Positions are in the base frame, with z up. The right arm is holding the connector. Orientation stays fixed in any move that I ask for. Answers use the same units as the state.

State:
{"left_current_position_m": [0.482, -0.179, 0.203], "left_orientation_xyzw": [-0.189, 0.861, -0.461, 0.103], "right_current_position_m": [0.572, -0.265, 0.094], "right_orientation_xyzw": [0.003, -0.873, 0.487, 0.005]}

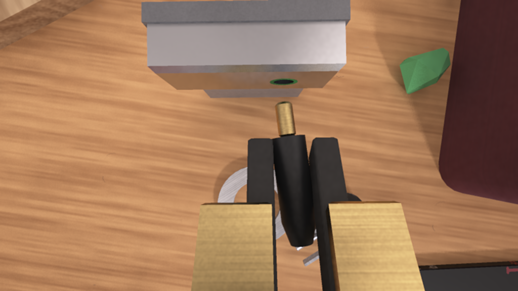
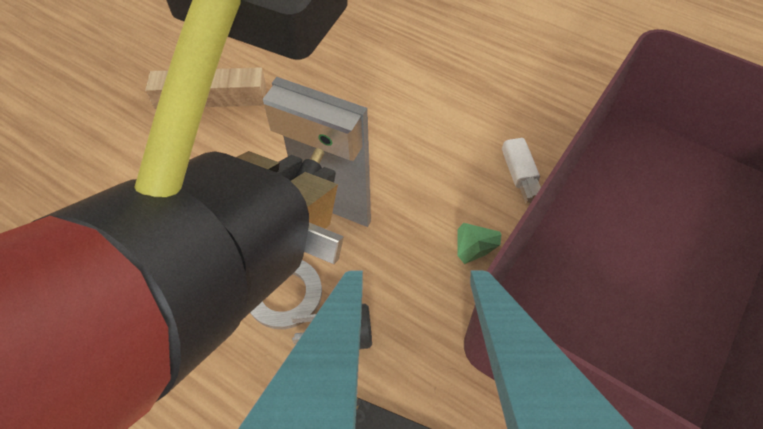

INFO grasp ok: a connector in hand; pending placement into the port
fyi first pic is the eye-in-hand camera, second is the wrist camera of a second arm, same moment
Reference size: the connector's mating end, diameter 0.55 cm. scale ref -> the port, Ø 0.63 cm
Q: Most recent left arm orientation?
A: [-0.189, 0.861, -0.461, 0.103]

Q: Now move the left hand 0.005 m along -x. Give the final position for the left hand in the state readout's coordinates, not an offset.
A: [0.477, -0.179, 0.203]
